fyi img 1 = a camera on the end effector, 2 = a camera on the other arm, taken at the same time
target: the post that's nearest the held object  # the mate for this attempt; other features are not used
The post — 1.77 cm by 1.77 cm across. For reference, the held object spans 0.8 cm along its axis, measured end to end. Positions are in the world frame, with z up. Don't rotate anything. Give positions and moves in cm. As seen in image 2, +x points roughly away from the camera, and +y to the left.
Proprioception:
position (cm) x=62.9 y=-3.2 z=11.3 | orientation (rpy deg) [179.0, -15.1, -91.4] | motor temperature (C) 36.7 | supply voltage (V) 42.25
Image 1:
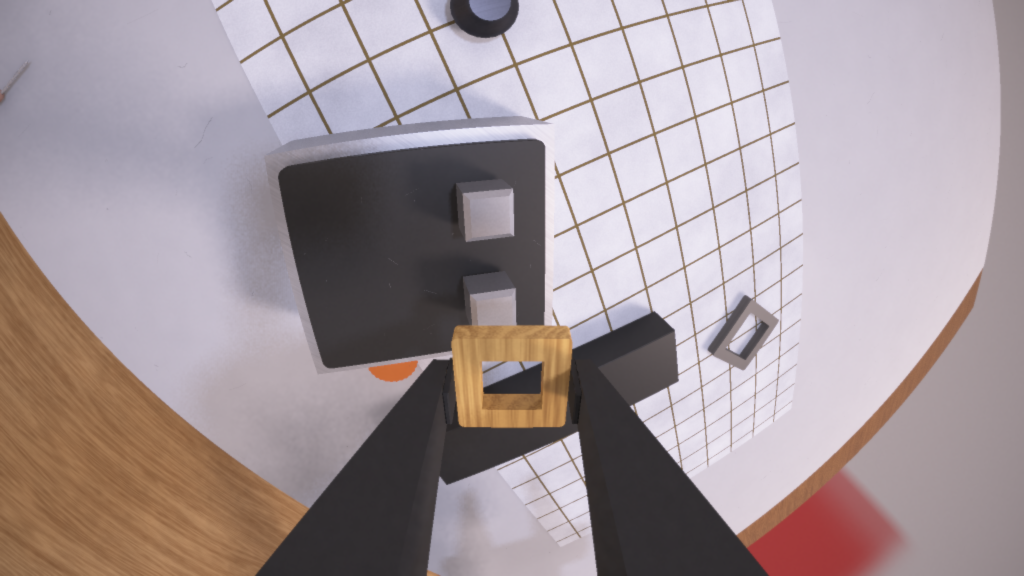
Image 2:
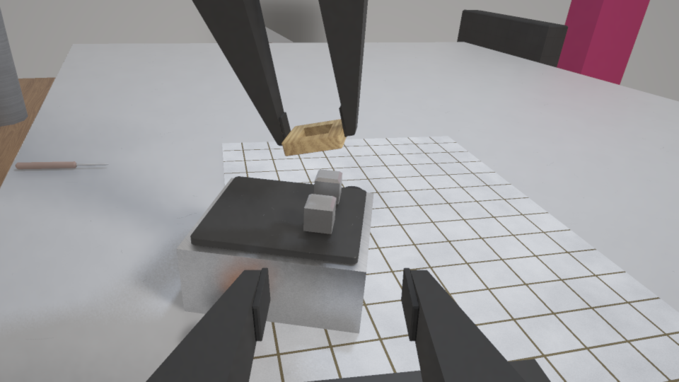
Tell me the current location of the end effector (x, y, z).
x=62.9 y=-3.2 z=11.3
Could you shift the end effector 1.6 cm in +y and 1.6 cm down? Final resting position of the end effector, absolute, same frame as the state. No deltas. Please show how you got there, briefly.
Now at x=62.9 y=-3.2 z=11.3
Move by x=0.0 y=1.6 z=-1.6
x: 62.9 + 0.0 = 62.9
y: -3.2 + 1.6 = -1.6
z: 11.3 - 1.6 = 9.7
=> x=62.9 y=-1.6 z=9.7
